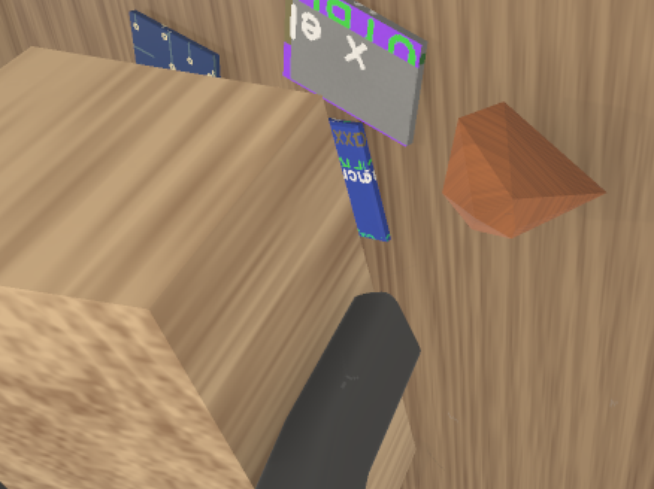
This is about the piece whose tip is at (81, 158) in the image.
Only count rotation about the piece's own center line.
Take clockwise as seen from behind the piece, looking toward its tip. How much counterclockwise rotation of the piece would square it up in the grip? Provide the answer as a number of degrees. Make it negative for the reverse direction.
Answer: -5.0
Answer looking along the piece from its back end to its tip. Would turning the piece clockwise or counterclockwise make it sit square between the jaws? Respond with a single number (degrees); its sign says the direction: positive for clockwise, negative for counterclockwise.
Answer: 5.0
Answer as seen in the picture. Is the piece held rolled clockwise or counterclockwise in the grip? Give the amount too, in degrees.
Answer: 5.0° clockwise
